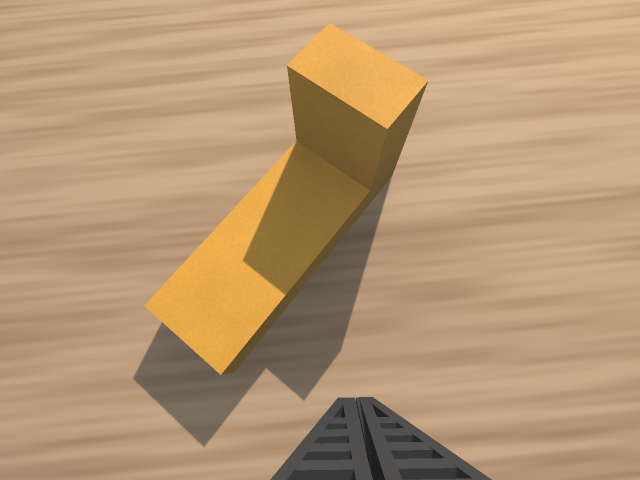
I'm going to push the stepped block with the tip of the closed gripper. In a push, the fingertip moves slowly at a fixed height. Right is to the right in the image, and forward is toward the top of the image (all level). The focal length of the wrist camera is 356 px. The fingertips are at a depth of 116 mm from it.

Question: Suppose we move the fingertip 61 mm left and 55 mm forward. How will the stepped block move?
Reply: It slides, and turns clockwise by about 45° (seen from above).
